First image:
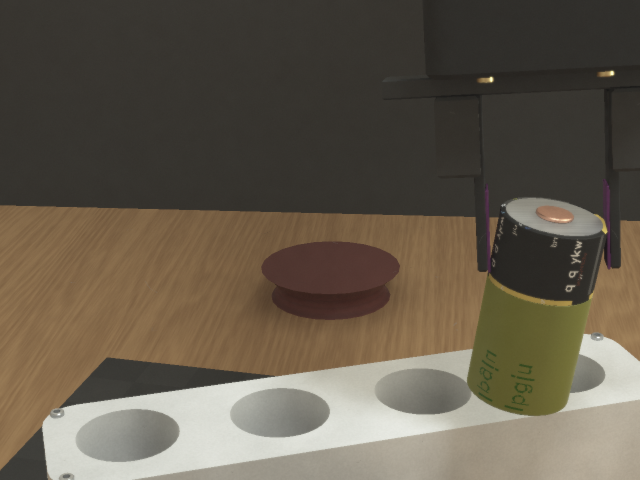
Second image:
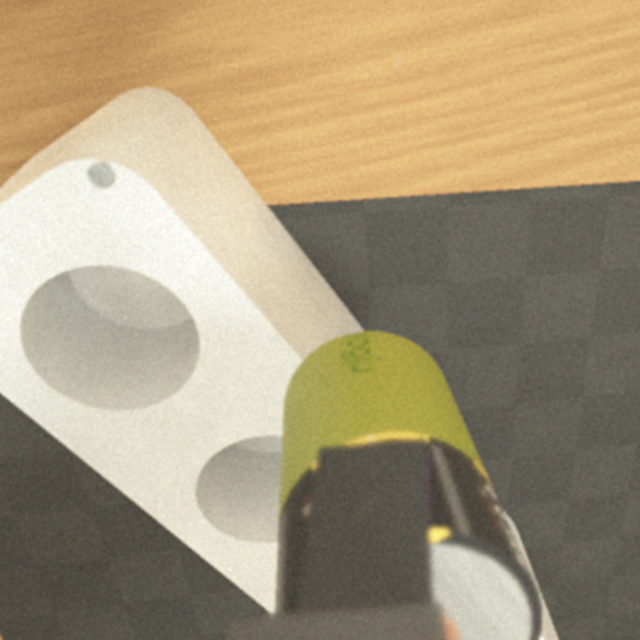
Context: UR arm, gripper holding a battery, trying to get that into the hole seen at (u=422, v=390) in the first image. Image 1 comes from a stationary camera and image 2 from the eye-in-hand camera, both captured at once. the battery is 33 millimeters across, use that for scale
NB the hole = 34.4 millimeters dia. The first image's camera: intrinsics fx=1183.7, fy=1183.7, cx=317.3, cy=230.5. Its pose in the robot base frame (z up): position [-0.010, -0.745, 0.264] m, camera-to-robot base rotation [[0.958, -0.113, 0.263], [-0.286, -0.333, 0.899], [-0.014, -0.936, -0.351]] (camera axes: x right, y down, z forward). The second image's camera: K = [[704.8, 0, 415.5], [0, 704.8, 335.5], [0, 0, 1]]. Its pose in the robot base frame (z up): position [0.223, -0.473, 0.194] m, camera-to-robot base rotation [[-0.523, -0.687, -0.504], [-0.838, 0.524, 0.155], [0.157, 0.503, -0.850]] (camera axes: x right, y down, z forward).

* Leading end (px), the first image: (516,389)
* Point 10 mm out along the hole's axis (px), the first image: (423,365)
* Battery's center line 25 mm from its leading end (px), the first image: (531,321)
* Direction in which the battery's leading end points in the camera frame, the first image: [-0.12, 0.92, 0.38]
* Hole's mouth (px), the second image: (269,491)
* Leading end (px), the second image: (367,407)
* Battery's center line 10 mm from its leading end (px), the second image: (371,432)
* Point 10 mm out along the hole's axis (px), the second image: (268,522)
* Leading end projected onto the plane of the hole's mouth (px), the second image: (359,361)
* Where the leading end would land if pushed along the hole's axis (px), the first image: (514,435)

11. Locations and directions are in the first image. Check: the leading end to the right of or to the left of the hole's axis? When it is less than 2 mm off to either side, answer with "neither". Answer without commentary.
Right

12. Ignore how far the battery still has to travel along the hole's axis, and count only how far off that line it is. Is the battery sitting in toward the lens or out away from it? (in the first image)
in

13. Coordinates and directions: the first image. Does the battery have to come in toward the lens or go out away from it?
out

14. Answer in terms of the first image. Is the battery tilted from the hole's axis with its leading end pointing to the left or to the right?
Left

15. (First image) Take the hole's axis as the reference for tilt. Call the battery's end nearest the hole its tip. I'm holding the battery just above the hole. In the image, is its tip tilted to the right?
No

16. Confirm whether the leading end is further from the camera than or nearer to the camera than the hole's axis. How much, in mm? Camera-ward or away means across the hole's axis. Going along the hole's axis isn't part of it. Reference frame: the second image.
36 mm nearer

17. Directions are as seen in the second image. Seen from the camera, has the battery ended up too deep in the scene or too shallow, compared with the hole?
Too shallow
